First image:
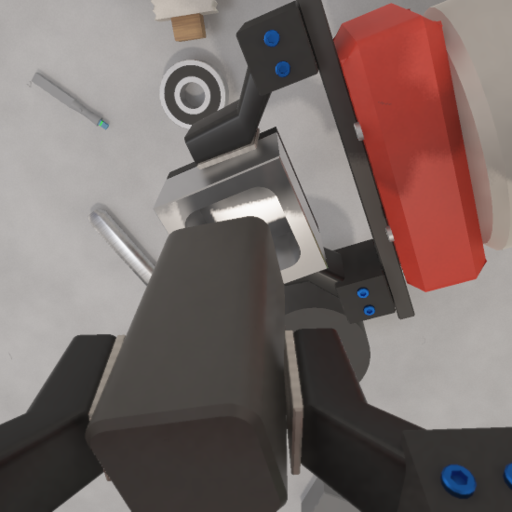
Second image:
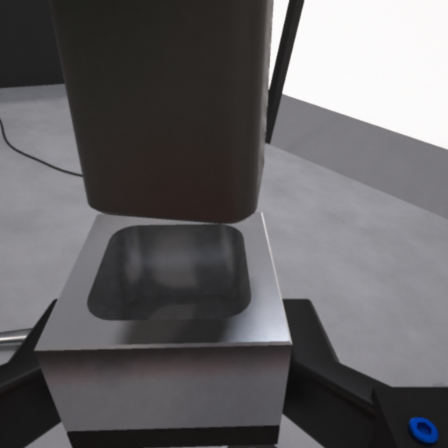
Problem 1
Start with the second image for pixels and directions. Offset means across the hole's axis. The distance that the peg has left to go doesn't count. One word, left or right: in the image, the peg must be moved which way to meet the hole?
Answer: left
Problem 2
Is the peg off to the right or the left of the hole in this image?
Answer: The right
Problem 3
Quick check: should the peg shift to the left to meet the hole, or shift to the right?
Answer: It should shift to the left.
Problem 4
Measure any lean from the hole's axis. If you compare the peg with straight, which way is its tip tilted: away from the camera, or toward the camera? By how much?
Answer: Toward the camera, 2 degrees
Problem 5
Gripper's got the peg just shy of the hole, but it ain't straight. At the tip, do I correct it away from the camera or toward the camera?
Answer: Away
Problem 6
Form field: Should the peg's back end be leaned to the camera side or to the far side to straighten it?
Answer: The back end should be leaned 2° to the camera side.
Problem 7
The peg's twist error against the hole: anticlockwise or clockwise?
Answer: The twist error is clockwise.
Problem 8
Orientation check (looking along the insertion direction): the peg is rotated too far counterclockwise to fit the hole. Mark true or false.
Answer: False
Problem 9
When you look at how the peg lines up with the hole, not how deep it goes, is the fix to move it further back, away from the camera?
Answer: No
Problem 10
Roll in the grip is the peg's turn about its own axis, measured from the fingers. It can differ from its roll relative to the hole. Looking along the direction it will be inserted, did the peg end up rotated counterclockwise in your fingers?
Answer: Yes
